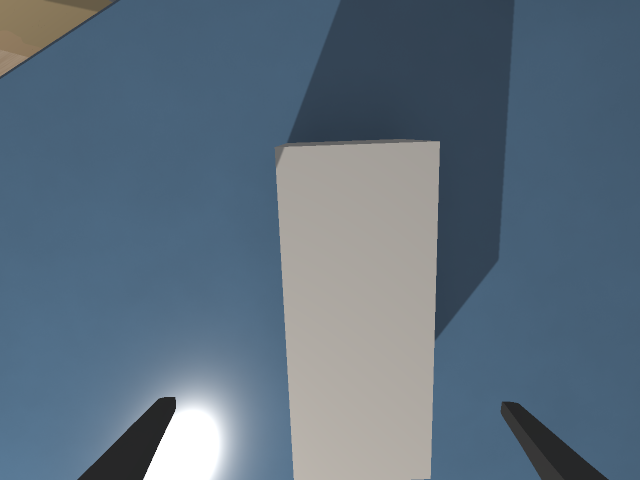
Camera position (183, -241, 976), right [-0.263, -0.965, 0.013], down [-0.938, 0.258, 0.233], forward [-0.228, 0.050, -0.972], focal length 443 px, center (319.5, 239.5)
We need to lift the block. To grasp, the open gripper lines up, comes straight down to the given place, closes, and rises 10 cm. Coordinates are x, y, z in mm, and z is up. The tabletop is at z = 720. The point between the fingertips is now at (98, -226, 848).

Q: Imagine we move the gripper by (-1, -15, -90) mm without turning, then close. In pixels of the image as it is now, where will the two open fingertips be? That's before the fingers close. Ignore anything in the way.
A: (256, 294) and (459, 297)

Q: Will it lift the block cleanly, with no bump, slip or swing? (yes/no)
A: yes
